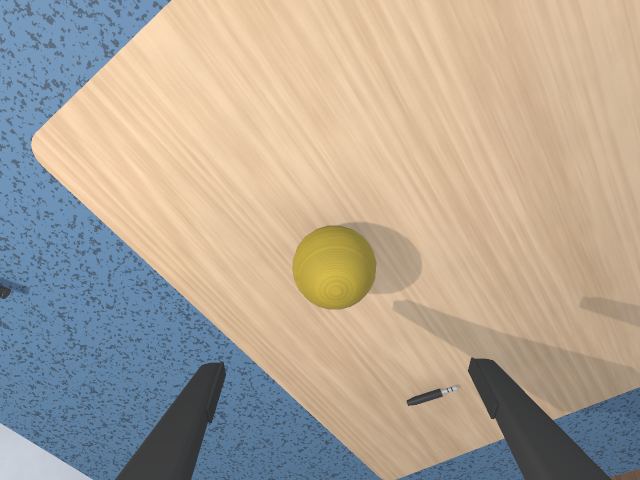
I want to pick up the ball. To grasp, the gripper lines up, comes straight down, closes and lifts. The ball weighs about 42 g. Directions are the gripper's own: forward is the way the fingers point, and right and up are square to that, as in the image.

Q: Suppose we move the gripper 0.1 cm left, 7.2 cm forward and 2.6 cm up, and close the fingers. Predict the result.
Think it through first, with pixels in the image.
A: Open fingertips: [247, 235] and [425, 232]
Their height above the table: 3.0 cm
Way in: clear.
The fingers overlap it by 0.9 cm from their tips.
They meet a corner or a slope.
That's too steep for friction to hold.
Answer: It slips out as the fingers close.
